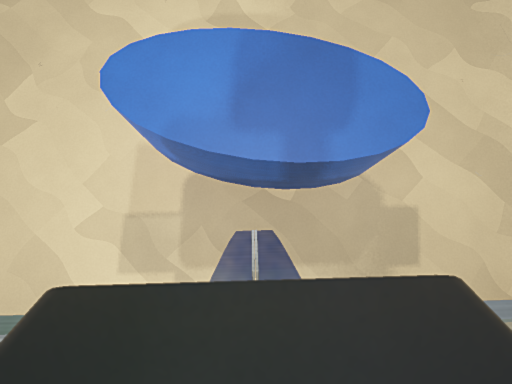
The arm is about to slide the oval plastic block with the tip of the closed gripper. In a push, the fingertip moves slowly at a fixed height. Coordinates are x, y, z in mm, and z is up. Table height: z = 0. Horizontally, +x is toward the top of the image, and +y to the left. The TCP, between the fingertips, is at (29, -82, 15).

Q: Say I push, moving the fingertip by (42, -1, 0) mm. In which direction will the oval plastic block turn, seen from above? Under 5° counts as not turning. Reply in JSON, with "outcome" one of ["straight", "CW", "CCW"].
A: {"outcome": "straight"}

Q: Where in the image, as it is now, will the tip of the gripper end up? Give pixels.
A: (257, 144)

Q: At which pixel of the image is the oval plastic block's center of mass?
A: (260, 118)
